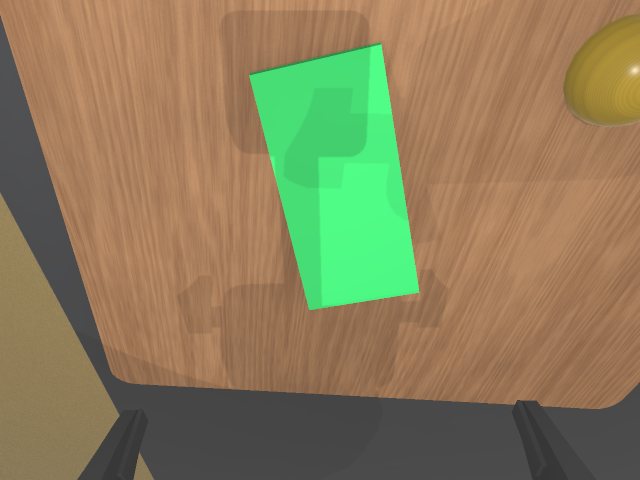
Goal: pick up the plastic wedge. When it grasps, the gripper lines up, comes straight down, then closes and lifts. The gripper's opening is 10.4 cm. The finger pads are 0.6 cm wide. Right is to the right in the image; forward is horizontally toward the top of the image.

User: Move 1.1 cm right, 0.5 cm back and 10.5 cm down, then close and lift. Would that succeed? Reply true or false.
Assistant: true

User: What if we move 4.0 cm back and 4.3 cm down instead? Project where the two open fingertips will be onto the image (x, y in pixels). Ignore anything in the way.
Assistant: (200, 369) and (450, 363)

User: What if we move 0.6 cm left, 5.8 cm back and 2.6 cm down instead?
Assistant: (184, 430) and (438, 424)

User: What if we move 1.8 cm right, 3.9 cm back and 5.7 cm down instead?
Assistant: (247, 338) and (485, 332)

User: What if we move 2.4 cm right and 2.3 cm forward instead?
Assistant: (218, 367) and (634, 357)

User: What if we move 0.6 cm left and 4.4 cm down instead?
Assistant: (164, 301) and (453, 293)
